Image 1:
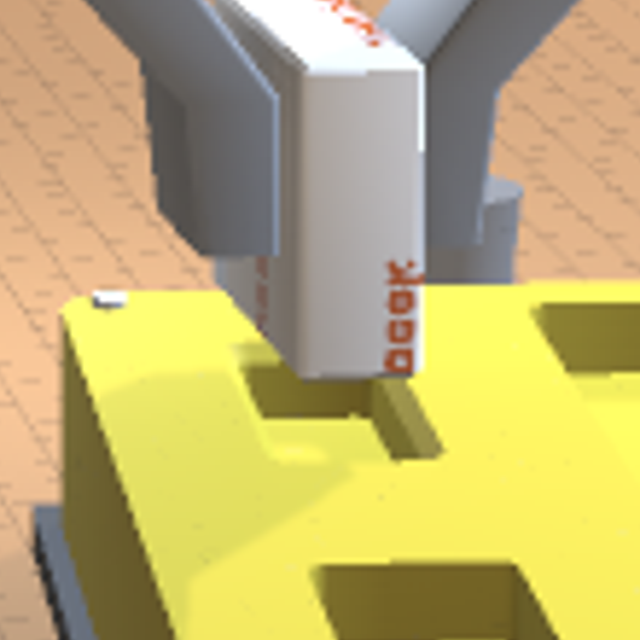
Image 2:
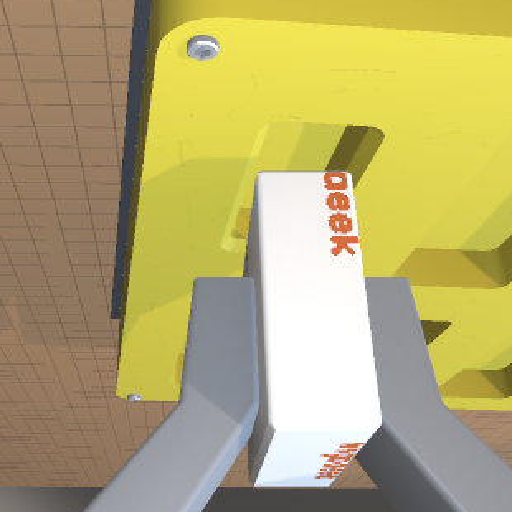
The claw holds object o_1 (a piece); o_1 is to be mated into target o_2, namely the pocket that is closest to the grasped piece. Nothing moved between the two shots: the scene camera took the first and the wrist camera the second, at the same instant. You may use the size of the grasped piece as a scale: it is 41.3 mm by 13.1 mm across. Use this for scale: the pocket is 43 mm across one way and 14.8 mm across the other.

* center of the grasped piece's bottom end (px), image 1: (312, 329)
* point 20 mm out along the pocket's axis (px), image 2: (301, 317)
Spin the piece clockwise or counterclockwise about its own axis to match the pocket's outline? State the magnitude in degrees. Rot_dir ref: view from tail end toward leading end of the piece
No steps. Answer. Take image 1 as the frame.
clockwise, 6 degrees
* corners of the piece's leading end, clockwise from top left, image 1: (218, 285), (320, 279), (412, 377), (304, 382)
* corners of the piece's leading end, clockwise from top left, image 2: (261, 170), (344, 170), (310, 277), (245, 277)
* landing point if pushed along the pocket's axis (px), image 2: (286, 190)
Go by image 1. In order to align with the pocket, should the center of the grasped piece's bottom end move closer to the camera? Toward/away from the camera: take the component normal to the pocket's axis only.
yes
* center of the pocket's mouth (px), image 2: (292, 197)
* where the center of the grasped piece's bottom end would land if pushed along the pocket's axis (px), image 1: (312, 393)
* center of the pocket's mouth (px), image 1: (329, 399)
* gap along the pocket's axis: 7 mm
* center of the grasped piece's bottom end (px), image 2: (289, 230)
